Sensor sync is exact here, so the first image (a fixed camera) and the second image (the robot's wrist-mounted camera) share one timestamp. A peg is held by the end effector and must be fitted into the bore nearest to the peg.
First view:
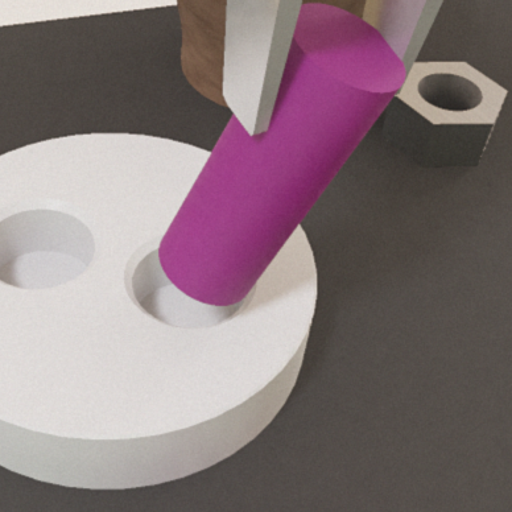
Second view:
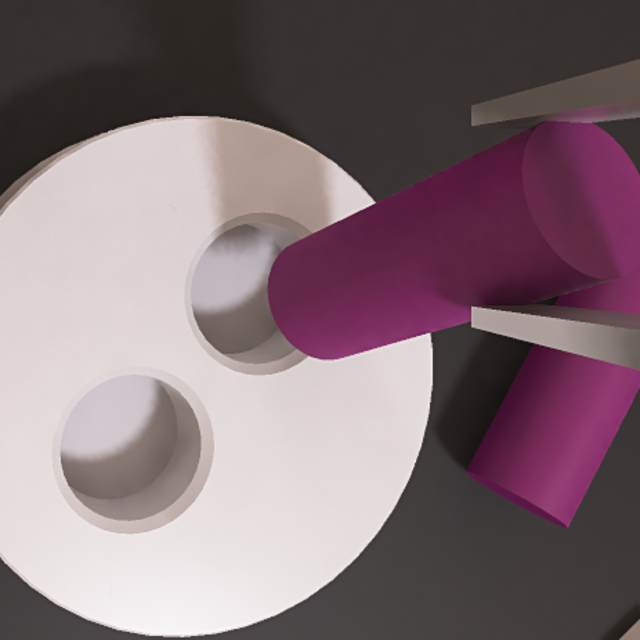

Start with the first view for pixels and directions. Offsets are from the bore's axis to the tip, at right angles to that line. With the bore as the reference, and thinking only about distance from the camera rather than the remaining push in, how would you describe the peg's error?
Closer to the camera than the target
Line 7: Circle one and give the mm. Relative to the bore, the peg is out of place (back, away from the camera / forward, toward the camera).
Forward, toward the camera, 6.4 mm
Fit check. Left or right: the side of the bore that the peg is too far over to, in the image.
Right
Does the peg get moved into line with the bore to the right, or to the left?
left
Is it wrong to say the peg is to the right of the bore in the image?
No
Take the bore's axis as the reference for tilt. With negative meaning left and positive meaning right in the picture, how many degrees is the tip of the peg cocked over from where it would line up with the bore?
-20.1°
